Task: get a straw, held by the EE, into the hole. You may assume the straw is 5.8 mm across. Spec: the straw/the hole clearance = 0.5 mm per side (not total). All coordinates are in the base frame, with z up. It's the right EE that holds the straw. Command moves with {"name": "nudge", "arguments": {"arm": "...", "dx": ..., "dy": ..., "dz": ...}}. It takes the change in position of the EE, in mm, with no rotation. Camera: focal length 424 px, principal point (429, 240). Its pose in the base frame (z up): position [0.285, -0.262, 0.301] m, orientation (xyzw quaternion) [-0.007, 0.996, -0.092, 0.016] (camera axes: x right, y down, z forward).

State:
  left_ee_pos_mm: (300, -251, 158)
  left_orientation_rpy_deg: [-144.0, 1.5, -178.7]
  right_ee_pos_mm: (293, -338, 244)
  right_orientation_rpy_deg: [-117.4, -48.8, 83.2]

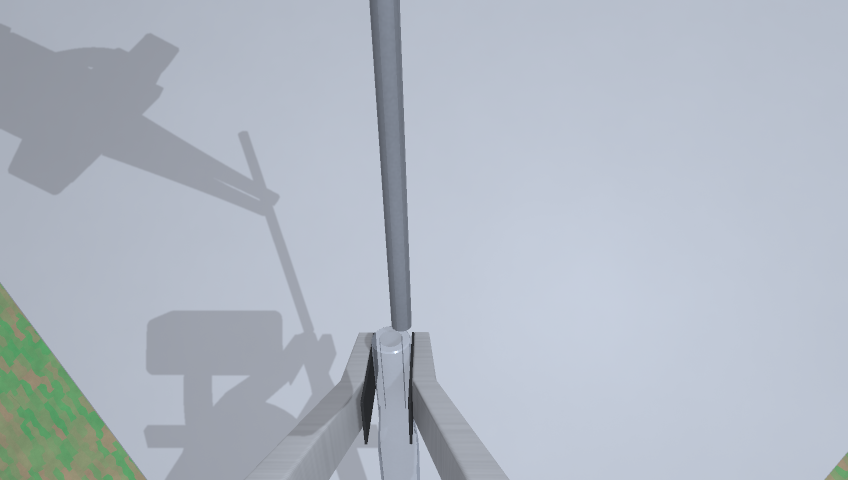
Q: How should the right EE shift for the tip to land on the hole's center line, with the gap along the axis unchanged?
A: {"name": "nudge", "arguments": {"arm": "right", "dx": 3, "dy": 0, "dz": 0}}
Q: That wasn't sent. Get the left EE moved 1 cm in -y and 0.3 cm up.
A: {"name": "nudge", "arguments": {"arm": "left", "dx": 0, "dy": -10, "dz": 3}}
